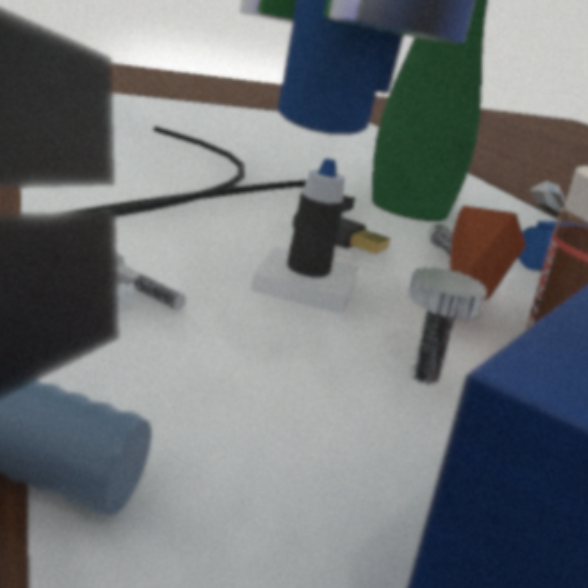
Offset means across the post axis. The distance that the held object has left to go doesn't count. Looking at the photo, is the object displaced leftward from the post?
Yes
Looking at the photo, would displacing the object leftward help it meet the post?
No
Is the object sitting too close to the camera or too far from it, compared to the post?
Too close
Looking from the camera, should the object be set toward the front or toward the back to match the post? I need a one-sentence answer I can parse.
It should be set toward the back.
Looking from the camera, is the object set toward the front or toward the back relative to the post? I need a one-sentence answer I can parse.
It is set toward the front.
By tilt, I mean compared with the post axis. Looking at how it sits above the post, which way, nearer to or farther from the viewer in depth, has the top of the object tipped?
Toward the viewer
